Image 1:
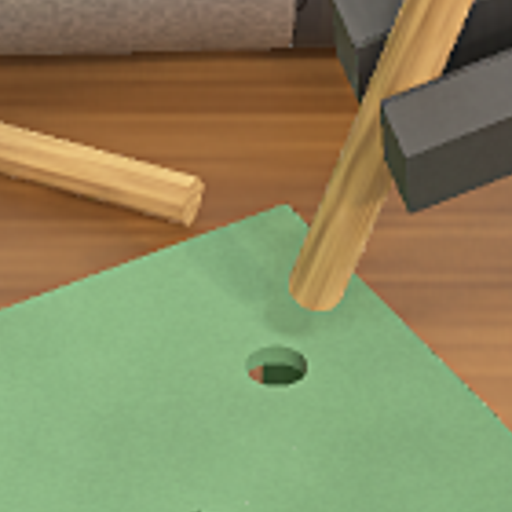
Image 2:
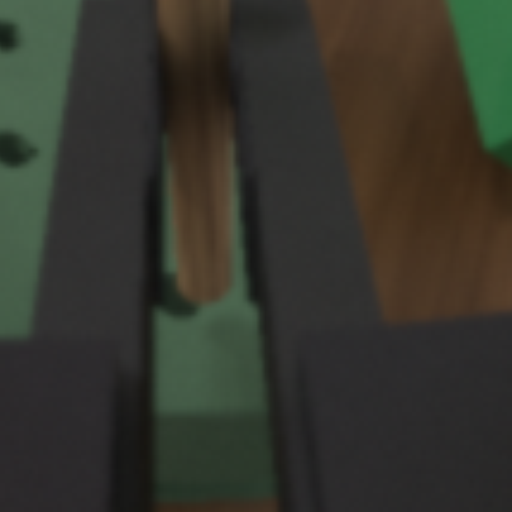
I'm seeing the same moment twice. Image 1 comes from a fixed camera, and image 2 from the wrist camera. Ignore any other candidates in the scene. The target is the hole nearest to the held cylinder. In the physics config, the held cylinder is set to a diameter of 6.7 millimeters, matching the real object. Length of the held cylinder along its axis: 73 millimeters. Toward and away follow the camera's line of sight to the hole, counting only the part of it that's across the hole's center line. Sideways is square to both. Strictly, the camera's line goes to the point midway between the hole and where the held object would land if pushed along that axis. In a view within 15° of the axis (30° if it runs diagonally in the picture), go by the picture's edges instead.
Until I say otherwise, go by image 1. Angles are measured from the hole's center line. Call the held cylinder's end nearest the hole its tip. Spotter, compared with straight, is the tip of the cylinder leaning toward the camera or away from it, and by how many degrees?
Away from the camera, 19°

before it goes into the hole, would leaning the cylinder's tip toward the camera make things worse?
no

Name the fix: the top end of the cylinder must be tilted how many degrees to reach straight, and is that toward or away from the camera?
19 degrees away from the camera

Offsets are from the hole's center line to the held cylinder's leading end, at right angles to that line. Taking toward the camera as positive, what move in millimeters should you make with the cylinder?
1.8 mm

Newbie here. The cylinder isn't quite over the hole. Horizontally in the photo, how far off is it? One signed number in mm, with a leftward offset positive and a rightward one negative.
-4.3 mm

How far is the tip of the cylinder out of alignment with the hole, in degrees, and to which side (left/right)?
11 degrees, left
